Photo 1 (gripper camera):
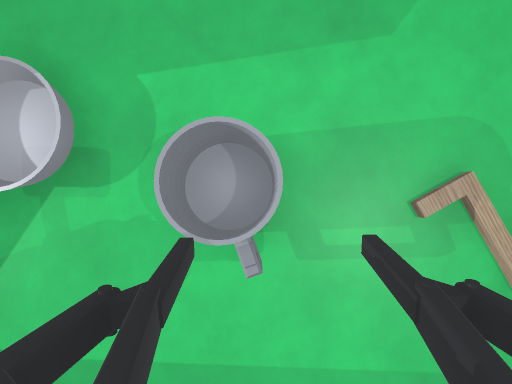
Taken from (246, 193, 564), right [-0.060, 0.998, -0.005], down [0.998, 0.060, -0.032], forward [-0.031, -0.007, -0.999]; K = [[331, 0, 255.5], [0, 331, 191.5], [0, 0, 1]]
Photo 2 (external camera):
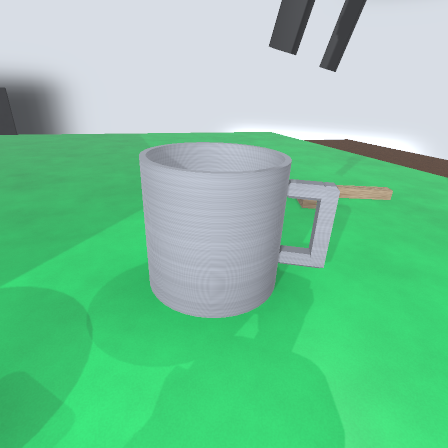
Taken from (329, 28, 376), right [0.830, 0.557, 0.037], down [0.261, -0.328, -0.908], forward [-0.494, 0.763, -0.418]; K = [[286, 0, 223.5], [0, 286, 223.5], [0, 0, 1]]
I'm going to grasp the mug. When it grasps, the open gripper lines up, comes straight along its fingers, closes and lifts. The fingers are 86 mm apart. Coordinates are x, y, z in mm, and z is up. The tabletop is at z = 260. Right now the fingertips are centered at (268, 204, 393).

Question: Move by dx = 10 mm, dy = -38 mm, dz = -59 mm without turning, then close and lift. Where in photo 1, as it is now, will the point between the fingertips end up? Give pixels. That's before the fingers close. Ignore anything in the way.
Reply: (216, 246)

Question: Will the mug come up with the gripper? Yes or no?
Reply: No
